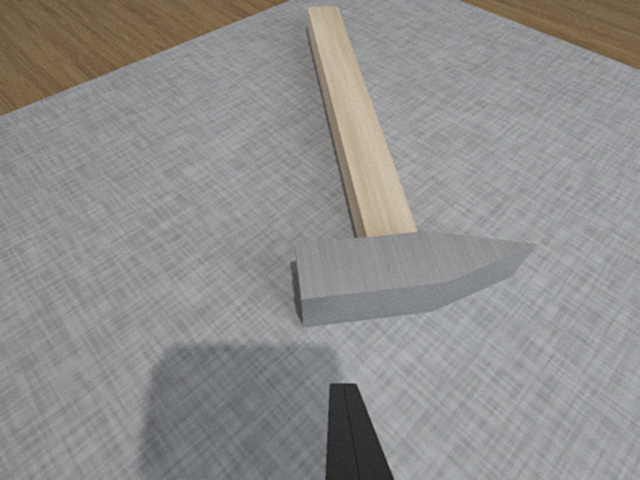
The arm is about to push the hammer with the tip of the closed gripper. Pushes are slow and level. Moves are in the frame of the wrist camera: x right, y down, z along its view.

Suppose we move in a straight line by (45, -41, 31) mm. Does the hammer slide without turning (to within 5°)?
No.

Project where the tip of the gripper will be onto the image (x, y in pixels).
(442, 267)

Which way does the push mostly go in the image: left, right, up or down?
up
